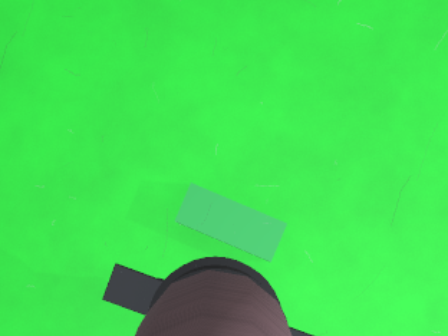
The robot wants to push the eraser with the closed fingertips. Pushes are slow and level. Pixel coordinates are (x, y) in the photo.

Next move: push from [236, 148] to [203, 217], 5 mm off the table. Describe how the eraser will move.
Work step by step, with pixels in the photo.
In the photo, it goes mostly down.
The center of mass is at [230, 222].
The push's line passes left of the center of mass.
Pushing down, left of the center of mass, turns it counterclockwise.
Answer: It slides, and turns counterclockwise by about 25° (seen from above).
